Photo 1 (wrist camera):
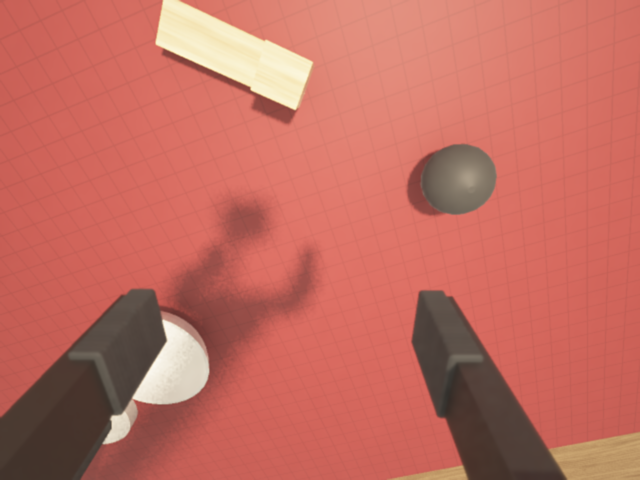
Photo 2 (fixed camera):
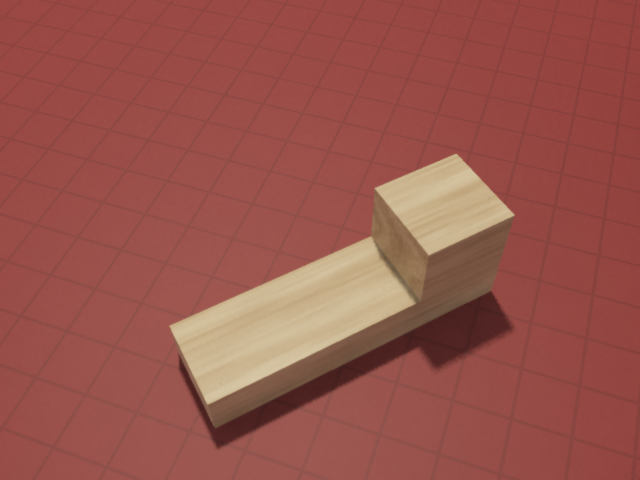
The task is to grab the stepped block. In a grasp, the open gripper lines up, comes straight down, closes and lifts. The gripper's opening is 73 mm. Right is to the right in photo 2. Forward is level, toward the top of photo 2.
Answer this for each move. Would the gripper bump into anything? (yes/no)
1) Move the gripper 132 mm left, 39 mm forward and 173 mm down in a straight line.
no
